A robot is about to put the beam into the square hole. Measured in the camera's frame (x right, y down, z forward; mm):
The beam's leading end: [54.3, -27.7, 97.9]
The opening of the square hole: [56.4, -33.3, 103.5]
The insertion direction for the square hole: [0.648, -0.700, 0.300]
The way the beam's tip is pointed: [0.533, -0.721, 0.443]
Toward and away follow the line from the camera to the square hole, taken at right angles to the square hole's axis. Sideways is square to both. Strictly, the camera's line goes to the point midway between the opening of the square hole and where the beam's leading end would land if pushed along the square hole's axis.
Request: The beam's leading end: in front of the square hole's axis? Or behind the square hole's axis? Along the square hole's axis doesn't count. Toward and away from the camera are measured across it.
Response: In front

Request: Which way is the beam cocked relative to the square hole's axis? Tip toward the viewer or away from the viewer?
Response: Away

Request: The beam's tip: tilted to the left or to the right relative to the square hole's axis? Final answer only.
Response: Left

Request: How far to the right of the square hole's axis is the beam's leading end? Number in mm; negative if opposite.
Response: 3.1
